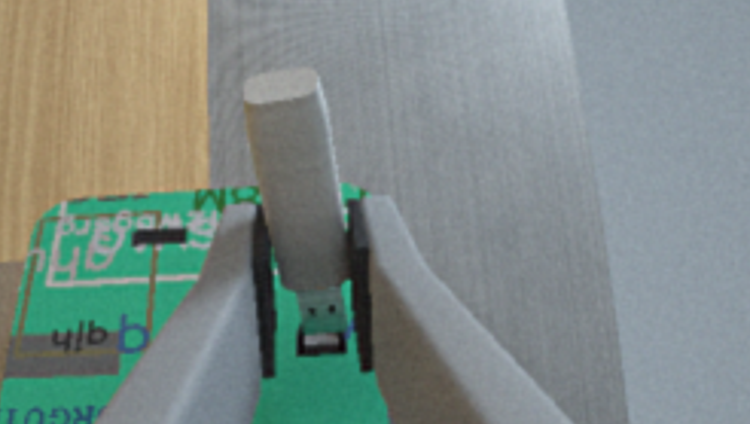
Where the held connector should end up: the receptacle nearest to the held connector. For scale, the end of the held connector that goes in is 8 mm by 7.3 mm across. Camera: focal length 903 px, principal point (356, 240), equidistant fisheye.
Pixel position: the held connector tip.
(325, 321)
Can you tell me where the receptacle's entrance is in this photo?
(320, 336)
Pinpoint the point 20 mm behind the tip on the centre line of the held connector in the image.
(309, 234)
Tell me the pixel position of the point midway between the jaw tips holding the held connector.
(310, 257)
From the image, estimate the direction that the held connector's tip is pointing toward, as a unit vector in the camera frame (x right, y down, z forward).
[0.13, 0.80, 0.59]
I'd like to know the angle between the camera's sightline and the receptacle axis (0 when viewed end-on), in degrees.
36
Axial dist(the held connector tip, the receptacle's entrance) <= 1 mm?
no
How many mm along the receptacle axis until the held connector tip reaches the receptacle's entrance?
5.8 mm
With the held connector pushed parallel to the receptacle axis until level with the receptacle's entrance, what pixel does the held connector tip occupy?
(326, 339)
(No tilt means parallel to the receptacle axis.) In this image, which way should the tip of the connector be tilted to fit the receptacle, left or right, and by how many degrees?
Left, 6 degrees
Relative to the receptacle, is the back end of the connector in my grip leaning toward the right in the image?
No
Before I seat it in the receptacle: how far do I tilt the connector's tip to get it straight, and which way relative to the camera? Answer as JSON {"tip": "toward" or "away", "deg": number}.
{"tip": "away", "deg": 12}
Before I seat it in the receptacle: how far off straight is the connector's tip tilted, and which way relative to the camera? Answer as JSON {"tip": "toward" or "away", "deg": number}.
{"tip": "toward", "deg": 12}
